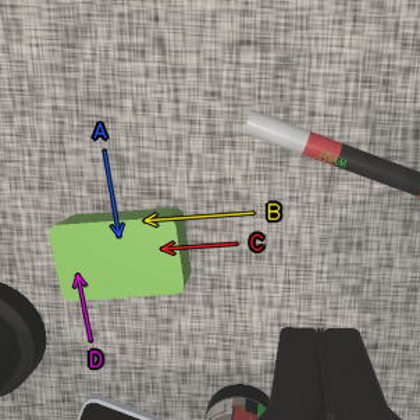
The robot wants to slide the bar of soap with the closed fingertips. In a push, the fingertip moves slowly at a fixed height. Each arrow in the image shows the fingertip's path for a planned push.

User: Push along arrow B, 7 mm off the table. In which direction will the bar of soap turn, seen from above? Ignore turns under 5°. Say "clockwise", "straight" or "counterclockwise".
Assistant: counterclockwise
